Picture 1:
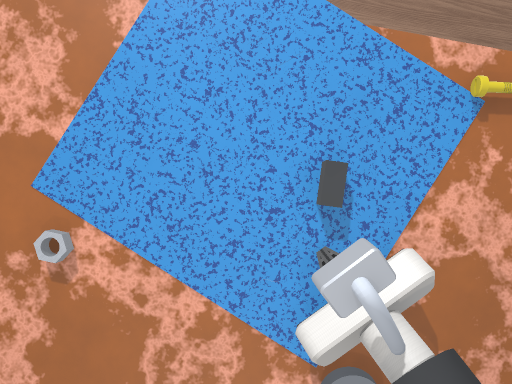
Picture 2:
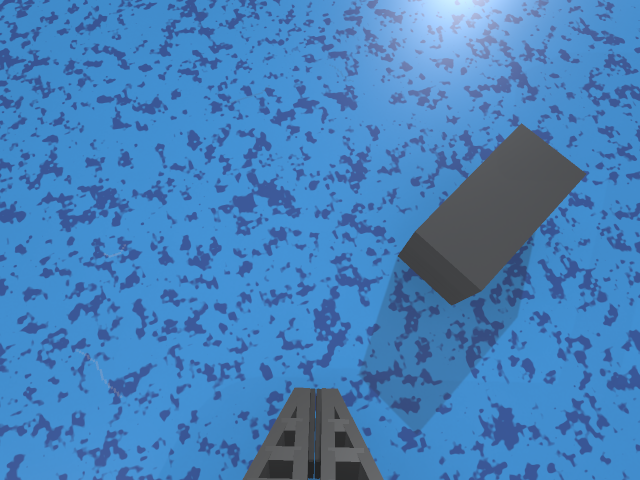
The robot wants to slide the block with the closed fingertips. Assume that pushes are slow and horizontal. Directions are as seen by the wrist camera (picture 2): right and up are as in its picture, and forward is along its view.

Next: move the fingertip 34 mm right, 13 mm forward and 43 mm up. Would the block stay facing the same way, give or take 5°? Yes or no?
No

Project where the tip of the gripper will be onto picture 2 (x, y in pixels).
(422, 247)

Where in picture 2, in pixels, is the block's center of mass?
(485, 218)
